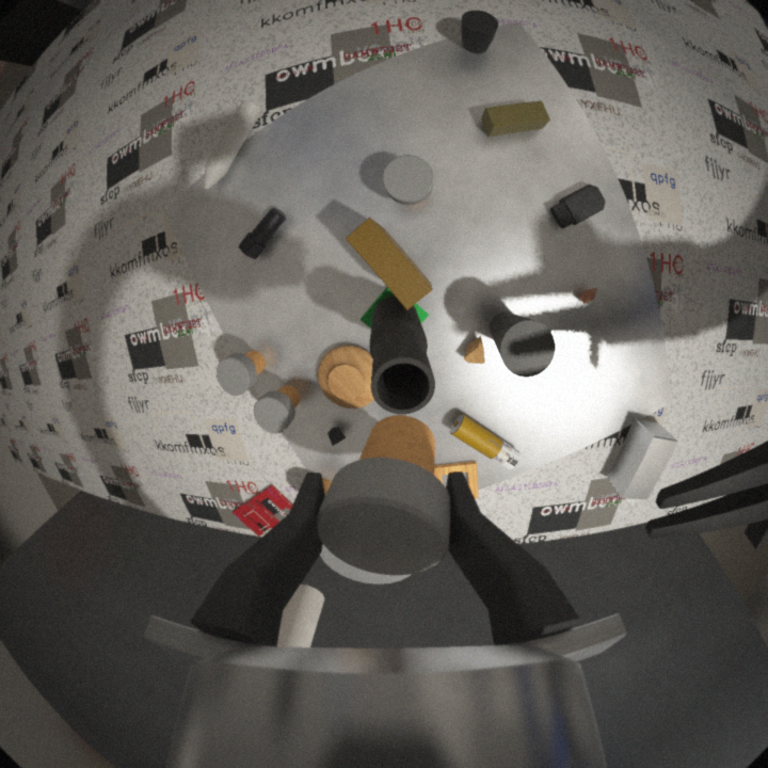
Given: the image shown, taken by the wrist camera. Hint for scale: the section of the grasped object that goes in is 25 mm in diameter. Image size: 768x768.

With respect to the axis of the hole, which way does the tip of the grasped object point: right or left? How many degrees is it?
10.1° right
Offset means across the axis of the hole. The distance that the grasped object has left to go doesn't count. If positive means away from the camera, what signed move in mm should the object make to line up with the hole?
+3.2 mm
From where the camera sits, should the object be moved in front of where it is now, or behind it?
behind
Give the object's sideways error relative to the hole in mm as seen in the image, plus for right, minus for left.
-2.6 mm
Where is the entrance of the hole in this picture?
(403, 387)
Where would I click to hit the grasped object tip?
(402, 442)
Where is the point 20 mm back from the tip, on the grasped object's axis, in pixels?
(393, 482)
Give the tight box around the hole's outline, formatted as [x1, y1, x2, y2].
[376, 363, 429, 409]
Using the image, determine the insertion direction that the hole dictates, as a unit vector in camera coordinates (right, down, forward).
[0.00, -0.46, 0.89]
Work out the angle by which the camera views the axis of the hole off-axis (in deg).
28.1
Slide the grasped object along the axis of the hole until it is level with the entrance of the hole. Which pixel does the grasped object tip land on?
(397, 382)
